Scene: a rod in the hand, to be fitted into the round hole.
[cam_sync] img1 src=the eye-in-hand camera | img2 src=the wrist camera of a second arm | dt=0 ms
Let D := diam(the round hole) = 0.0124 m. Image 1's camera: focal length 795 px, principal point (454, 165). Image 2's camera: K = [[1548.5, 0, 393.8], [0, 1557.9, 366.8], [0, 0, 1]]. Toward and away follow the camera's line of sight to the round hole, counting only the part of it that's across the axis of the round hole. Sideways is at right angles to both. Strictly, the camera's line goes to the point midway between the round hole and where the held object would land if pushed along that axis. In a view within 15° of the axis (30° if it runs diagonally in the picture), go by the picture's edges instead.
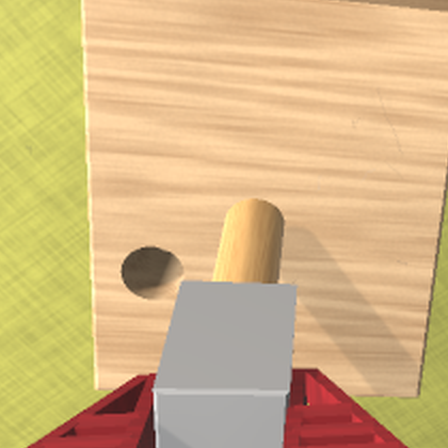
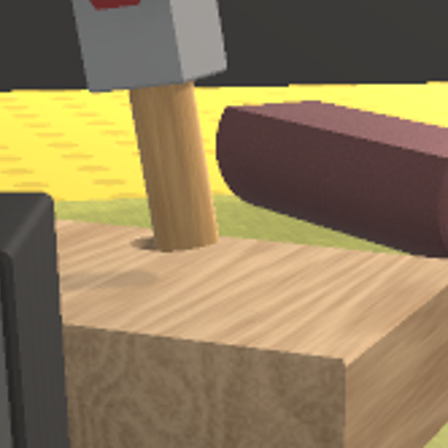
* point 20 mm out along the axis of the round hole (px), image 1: (128, 327)
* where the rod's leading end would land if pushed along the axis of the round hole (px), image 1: (257, 211)
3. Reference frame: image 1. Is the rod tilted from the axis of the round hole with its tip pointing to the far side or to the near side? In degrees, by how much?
9 degrees to the near side
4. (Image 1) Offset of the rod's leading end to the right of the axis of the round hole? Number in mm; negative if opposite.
15
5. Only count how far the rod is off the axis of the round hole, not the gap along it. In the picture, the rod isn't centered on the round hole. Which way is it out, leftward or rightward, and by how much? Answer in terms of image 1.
Rightward, 15 mm
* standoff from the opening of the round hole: 5 mm
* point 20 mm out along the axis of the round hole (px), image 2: (159, 140)
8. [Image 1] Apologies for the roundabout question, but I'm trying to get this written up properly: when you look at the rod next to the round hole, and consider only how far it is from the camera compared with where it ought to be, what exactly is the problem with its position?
It's too close to the camera
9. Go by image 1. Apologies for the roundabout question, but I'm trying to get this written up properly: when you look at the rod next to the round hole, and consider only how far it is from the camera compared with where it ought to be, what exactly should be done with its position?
Move it farther from the camera
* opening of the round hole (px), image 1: (152, 273)
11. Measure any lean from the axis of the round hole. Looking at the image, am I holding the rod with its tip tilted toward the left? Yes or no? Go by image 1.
Yes
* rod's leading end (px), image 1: (255, 222)
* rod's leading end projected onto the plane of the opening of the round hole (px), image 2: (188, 274)
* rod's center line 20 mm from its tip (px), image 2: (168, 132)
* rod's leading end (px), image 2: (187, 244)
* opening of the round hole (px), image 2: (160, 243)
